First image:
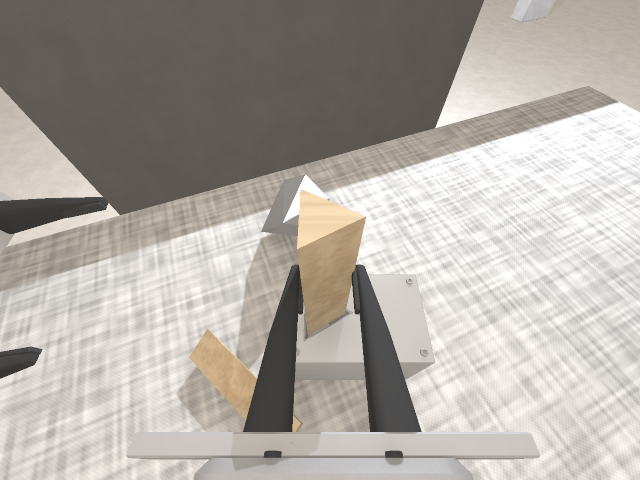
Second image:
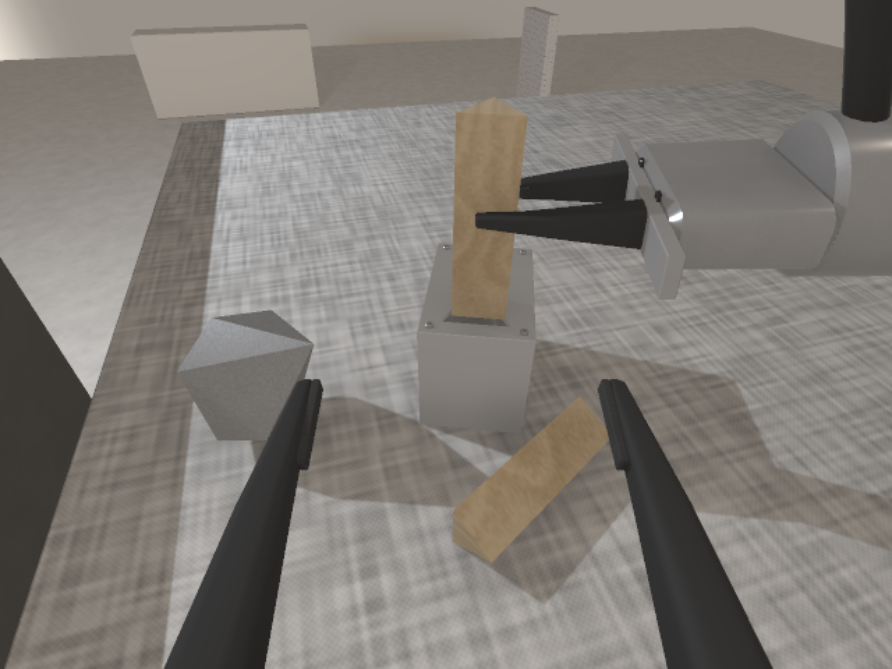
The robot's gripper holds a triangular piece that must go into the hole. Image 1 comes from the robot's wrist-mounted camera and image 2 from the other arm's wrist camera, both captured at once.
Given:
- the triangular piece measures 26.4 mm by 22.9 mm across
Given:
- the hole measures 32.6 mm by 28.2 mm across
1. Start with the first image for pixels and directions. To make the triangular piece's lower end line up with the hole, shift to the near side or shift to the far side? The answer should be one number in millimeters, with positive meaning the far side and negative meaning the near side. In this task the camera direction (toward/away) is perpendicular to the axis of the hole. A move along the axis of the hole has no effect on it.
1.4
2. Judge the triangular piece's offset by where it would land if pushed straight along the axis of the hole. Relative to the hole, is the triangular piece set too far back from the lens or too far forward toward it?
Too far forward toward the lens, 1.4 mm.
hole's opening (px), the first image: [320, 312]
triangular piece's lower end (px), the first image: [320, 313]
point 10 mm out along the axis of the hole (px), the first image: [320, 306]
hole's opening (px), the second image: [476, 311]
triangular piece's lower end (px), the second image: [479, 308]
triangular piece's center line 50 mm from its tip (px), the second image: [485, 216]
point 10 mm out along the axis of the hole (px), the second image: [477, 294]
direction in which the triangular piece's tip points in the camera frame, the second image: [-0.01, 0.77, 0.64]
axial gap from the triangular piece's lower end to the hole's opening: 2.0 mm
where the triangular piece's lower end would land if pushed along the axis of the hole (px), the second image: [478, 311]
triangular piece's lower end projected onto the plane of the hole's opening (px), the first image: [320, 314]
